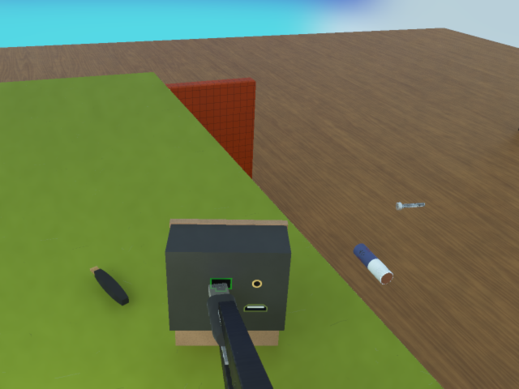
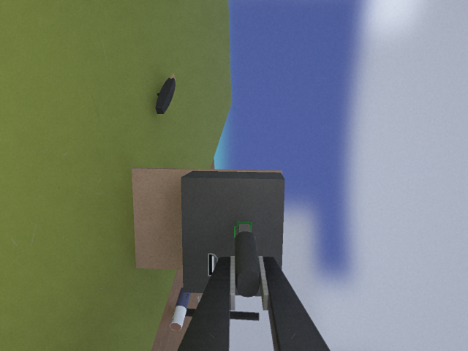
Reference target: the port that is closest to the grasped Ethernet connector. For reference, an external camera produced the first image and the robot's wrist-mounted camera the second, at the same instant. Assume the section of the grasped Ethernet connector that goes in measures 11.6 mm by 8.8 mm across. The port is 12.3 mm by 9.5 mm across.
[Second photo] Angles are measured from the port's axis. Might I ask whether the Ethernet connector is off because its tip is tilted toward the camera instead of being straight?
Yes

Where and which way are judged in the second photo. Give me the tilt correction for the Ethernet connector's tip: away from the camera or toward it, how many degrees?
Away from the camera, 9°

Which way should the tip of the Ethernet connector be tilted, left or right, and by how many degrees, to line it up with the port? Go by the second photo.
Right, 6 degrees

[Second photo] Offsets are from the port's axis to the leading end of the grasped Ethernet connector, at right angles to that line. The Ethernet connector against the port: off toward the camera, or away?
toward the camera

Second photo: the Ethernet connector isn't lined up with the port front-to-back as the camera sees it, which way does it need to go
back, away from the camera

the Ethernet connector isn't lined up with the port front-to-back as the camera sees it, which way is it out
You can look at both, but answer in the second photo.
forward, toward the camera
